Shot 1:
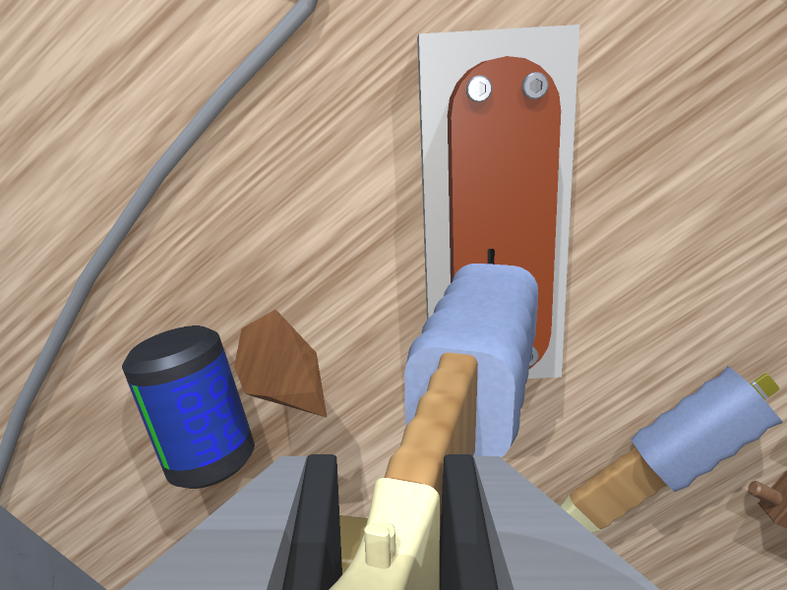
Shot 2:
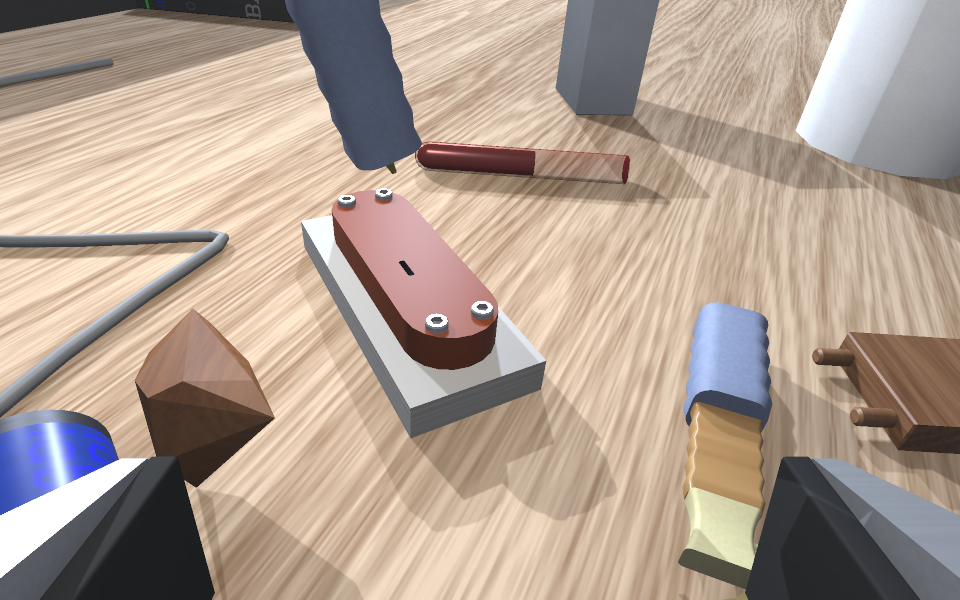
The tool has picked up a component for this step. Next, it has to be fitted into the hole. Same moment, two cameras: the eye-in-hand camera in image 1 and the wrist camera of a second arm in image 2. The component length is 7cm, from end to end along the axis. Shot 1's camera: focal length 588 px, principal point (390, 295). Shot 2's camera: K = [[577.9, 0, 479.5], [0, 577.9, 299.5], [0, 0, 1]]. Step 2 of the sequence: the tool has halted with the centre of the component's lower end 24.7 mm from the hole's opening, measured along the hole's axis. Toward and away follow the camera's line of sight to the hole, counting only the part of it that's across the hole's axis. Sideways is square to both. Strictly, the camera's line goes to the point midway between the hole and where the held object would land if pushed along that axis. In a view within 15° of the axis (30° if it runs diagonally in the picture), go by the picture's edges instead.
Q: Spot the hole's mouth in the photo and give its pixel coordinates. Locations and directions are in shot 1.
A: (490, 263)

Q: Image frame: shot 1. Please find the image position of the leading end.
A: (497, 299)

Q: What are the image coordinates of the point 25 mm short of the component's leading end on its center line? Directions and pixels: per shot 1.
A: (473, 364)

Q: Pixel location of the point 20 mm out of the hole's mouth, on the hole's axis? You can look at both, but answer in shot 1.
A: (508, 295)

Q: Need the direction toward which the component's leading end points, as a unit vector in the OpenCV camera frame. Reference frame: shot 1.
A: [0.29, -0.34, 0.90]

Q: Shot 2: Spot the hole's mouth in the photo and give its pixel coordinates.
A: (406, 268)

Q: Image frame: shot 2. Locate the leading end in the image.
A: (390, 168)

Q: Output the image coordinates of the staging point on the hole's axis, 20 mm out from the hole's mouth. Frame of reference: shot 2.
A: (405, 189)

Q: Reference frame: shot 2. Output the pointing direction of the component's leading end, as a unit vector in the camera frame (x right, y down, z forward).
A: [0.19, 0.69, 0.70]

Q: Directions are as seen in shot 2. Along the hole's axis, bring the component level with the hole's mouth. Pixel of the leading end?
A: (393, 268)

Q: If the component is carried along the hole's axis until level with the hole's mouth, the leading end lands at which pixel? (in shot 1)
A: (477, 258)

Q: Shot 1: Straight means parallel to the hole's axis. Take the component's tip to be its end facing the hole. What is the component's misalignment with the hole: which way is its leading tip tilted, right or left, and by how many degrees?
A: Right, 15 degrees

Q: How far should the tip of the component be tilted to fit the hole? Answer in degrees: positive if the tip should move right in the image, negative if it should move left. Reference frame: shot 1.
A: -15°

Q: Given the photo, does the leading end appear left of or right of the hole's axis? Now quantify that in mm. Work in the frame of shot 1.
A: Left, 2 mm

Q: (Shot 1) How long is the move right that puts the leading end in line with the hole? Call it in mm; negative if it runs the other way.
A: 2

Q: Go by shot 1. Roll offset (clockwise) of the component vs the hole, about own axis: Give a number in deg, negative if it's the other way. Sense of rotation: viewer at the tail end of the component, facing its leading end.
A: 2

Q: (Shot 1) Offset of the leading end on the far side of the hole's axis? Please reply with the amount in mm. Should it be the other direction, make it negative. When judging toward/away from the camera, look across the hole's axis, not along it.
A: -2

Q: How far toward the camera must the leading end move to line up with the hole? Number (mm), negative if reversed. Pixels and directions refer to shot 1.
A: -2
